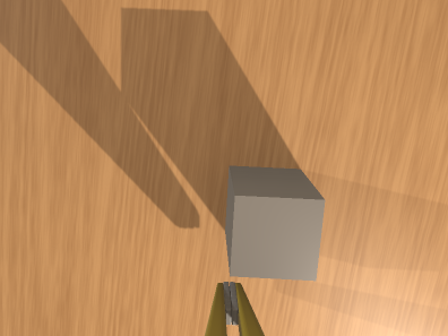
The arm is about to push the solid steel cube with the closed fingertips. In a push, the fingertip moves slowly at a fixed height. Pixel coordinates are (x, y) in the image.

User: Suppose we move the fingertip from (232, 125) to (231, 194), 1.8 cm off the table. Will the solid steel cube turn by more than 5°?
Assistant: Yes.
